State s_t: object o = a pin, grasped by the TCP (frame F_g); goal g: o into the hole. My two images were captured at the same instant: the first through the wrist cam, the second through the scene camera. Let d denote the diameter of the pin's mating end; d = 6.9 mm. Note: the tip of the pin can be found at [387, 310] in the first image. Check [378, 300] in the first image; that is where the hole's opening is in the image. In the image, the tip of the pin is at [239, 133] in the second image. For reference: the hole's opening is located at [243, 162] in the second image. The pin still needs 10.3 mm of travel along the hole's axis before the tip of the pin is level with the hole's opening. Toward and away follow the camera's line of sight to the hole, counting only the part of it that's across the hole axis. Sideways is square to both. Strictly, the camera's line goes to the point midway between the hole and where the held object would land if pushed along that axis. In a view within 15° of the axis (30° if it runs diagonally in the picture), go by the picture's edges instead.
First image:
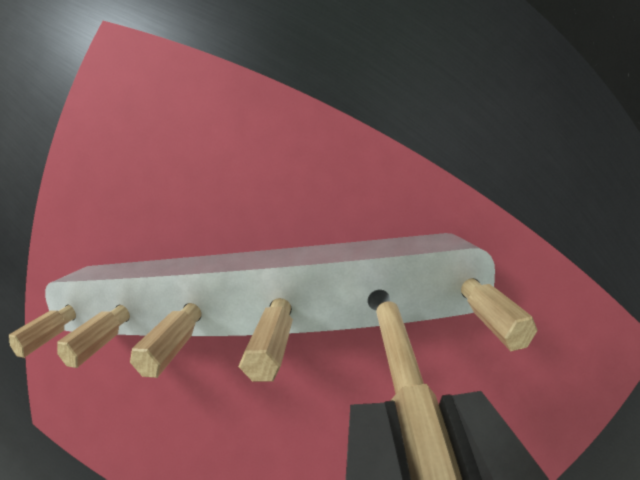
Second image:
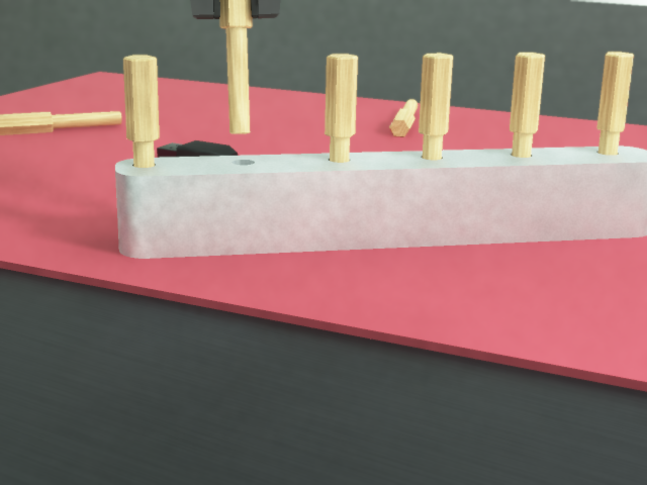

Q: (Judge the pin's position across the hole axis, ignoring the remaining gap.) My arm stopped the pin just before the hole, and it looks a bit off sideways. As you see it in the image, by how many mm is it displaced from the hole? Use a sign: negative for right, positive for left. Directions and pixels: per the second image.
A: +1 mm
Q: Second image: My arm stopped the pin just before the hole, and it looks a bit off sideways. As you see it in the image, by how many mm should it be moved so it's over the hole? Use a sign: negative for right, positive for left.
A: -1 mm
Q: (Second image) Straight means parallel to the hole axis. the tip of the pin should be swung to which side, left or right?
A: left
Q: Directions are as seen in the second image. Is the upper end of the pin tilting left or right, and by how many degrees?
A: Left, 2 degrees
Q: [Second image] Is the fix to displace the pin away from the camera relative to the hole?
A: Yes
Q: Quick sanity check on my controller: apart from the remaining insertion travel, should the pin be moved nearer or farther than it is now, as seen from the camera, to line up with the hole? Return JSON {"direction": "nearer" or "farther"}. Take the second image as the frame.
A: {"direction": "farther"}
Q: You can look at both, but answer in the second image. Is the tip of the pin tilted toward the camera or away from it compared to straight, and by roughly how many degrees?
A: Toward the camera, 11°
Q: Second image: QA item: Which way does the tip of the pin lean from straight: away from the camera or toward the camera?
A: The tip leans 11° toward the camera.
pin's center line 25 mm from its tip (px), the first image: [403, 366]
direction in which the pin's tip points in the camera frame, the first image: [0.01, -0.38, 0.92]
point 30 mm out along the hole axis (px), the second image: [242, 75]
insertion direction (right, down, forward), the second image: [-0.02, 0.94, 0.33]
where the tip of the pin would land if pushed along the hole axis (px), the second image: [240, 162]
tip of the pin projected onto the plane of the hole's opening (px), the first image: [382, 297]
